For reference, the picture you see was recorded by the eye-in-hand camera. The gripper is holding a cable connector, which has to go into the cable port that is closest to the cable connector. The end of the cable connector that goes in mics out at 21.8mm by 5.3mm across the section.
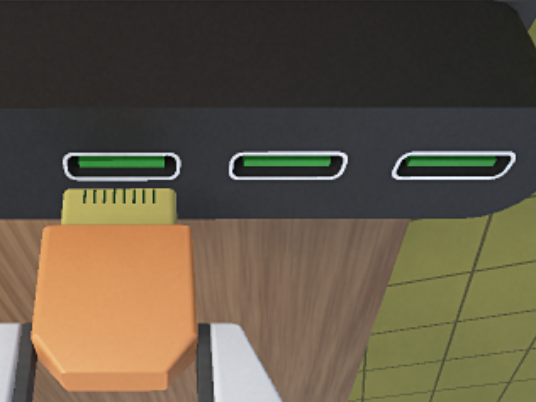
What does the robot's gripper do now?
It's lined up and straight, so guide it straight in.
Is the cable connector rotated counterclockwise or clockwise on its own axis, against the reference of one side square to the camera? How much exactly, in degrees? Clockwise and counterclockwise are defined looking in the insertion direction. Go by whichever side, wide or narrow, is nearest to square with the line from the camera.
4.2° counterclockwise
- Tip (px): (120, 197)
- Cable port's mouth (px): (121, 166)
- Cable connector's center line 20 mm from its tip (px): (117, 280)
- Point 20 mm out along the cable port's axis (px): (119, 243)
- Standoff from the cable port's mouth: 8.6 mm
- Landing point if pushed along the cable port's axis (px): (121, 166)
